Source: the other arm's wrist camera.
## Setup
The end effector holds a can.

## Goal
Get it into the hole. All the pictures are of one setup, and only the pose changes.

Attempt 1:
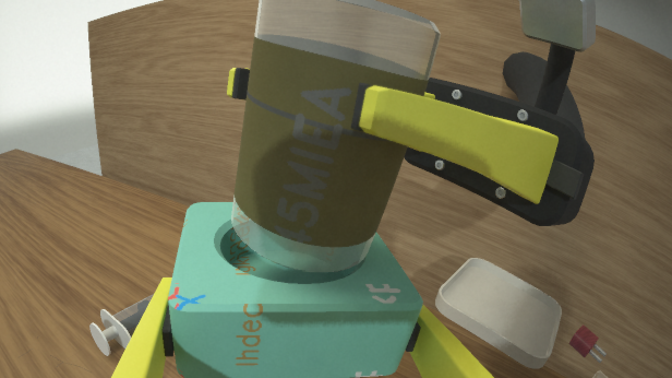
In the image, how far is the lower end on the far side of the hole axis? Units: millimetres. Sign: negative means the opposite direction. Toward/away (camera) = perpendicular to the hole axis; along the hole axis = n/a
-0.7

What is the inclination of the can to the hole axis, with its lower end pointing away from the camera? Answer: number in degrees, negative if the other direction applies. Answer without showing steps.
+7
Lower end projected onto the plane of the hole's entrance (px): (299, 242)

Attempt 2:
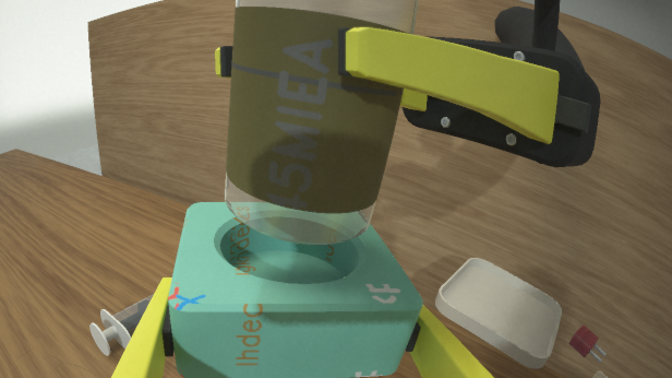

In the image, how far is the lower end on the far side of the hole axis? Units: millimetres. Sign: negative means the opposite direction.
-2.1

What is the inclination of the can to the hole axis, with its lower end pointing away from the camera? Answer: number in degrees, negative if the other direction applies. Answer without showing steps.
+4
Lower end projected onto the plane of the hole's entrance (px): (293, 243)

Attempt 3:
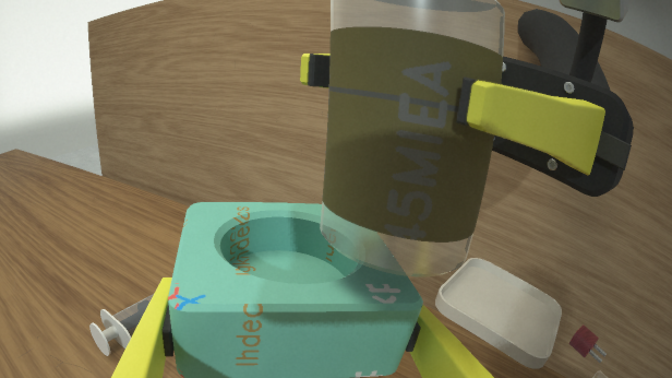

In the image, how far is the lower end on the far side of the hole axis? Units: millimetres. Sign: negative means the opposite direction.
-5.8

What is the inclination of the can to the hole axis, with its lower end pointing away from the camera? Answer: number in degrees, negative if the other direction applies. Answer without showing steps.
-2
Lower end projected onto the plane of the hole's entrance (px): (386, 268)

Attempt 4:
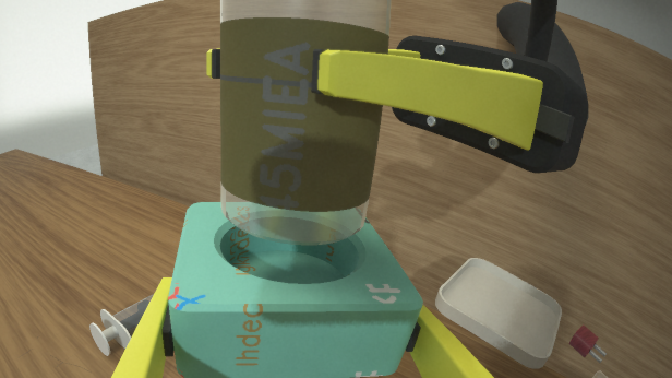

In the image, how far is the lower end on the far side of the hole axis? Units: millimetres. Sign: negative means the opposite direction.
-0.6

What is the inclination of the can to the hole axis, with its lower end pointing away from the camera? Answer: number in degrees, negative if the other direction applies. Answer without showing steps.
0
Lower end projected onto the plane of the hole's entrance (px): (290, 241)

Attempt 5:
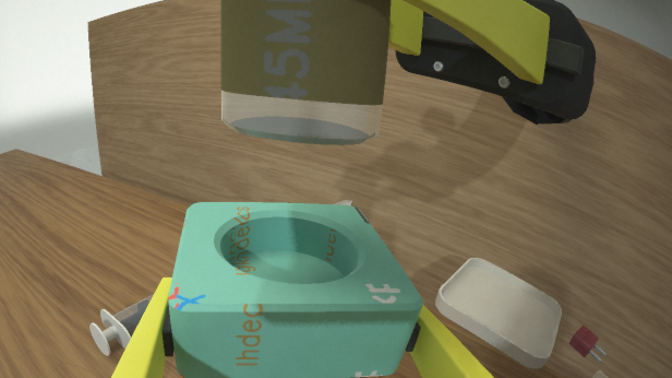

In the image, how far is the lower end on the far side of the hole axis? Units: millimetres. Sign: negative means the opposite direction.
0.0

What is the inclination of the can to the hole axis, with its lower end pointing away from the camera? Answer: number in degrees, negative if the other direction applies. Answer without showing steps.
0
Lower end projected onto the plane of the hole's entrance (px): (290, 240)
